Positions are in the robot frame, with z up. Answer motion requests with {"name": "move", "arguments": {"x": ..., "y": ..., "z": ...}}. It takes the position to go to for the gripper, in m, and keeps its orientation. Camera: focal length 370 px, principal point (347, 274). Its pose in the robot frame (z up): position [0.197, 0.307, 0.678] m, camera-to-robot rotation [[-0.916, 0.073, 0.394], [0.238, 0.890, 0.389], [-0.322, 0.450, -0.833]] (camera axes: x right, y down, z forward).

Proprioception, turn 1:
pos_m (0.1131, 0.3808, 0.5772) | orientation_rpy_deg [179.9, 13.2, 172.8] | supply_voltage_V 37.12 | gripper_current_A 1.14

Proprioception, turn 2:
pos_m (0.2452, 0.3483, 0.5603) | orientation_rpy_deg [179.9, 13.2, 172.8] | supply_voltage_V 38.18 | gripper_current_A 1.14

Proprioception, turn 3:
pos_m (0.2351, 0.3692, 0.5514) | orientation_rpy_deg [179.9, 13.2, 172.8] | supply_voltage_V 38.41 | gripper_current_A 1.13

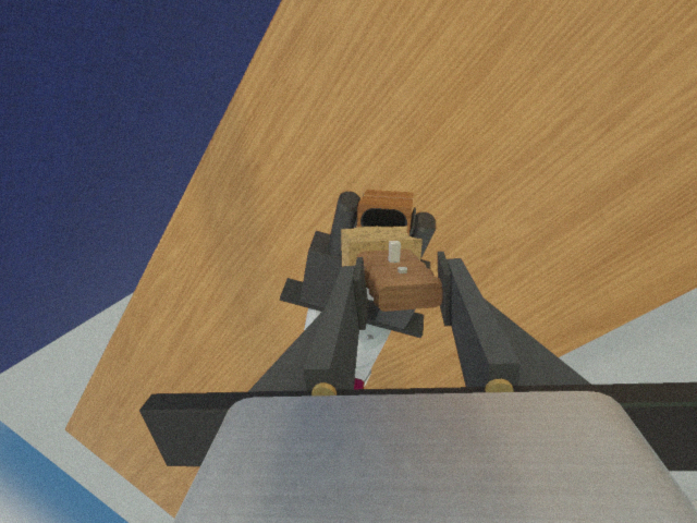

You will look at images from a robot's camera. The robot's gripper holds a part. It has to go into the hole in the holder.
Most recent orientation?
[179.9, 13.2, 172.8]
